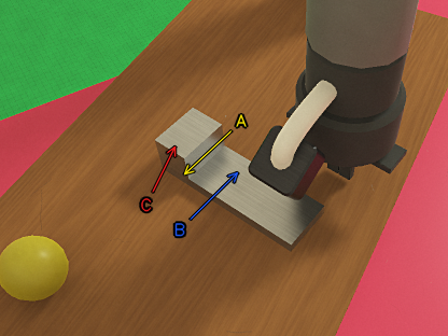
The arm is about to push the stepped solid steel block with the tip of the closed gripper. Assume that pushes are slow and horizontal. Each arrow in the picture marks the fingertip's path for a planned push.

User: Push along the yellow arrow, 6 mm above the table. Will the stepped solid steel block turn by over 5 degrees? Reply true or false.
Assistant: true
